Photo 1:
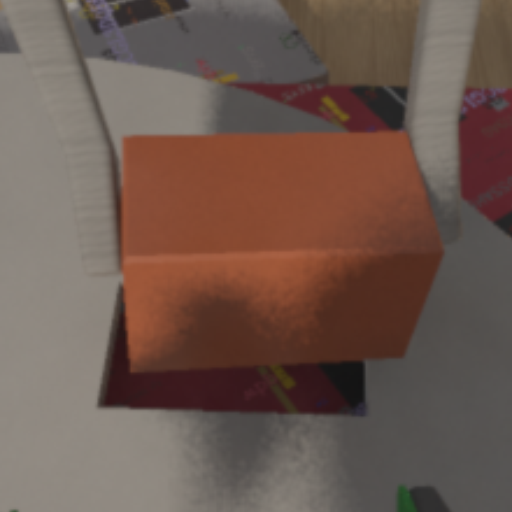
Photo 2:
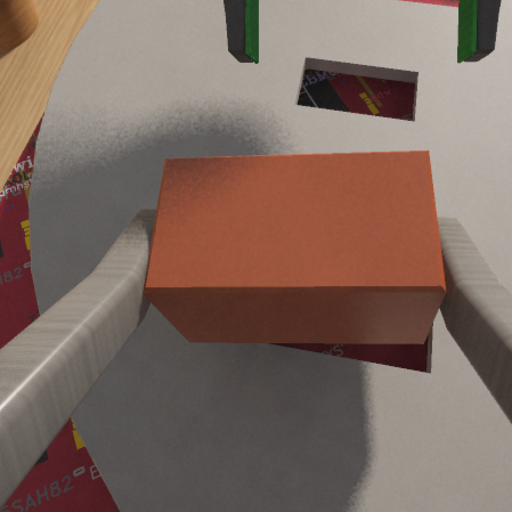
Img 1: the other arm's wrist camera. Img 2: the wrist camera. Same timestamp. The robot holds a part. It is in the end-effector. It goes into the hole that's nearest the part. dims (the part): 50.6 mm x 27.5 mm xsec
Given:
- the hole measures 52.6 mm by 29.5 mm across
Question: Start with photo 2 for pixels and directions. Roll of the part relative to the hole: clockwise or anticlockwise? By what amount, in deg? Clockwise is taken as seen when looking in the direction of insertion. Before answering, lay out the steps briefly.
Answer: Across its bottom, its midline runs from [200, 284] to [413, 283]
Matched to the hole, that would run from [203, 269] to [414, 298]
So it's rolled about 8° anticlockwise
Final answer: anticlockwise, 8°

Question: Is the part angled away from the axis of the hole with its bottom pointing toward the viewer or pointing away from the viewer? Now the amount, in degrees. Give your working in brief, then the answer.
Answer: Bottom at [305, 283]
30 mm back along its center line: [293, 225]
If it were straight, that would be at [309, 221]
The difference has a component of 5.6 px toward the viewer
At about 4.83 px/mm, that's 5.6 / 4.83 = 1.2 mm
Its top leans asin(1.2 / 30) = 2° that way, so its bottom points away from the viewer
Final answer: away, 2°

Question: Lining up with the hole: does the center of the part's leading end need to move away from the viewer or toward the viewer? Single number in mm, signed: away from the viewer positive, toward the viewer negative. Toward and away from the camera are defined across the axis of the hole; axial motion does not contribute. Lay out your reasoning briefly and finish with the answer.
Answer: Photo 2: bottom at [305, 283], hole at [326, 293]
Photo 1: bottom at [262, 305], hole at [237, 345]
Let g be the gap along the axis, d the offset away from photo 2's camera, and s the offset to the right in photo 2
s ≈ -5.4 mm
In photo 2 it looks 1.3 mm out along the axis: 0.36 g + 0.93 d + 0.05 s = 1.3
In photo 1 it looks 7.2 mm out along the axis: 0.5 g - 0.86 d + 0.08 s = 7.2
Solving: g = 10.9 mm, d = -2.5 mm
Final answer: 2.5

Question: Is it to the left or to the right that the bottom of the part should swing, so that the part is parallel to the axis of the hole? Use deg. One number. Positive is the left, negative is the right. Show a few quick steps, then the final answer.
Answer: Bottom at [305, 283]
30 mm back along its center line: [293, 225]
If it were straight, that would be at [309, 221]
The difference has a component of 15.3 px to the left
At about 5.46 px/mm, that's 15.3 / 5.46 = 2.8 mm
Its top leans asin(2.8 / 30) = 5° that way, so its bottom points to the right
Final answer: 5

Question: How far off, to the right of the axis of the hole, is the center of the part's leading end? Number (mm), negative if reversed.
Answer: -5.4
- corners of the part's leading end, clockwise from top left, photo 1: [134, 257], [373, 249], [398, 356], [135, 370]
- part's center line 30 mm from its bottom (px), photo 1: [276, 203]
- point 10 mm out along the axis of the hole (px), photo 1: [234, 319]
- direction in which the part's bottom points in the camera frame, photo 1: [-0.09, 0.64, 0.77]
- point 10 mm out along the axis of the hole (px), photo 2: [329, 277]
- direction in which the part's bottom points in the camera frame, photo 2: [0.10, 0.51, 0.85]
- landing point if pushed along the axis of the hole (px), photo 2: [304, 300]
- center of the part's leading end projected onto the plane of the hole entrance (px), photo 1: [263, 334]
